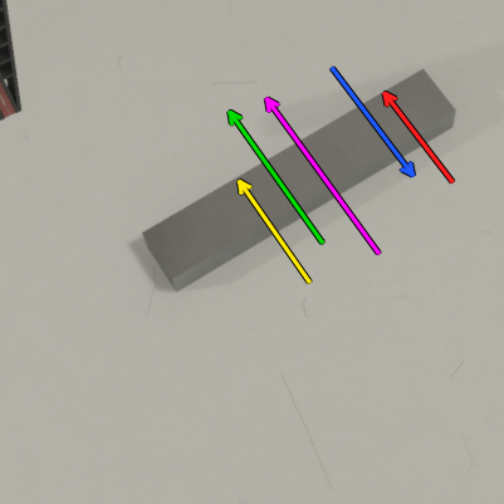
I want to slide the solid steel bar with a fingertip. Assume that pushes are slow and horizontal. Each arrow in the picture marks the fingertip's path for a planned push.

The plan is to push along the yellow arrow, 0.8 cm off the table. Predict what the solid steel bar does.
It slides, and turns clockwise by about 25° (seen from above).
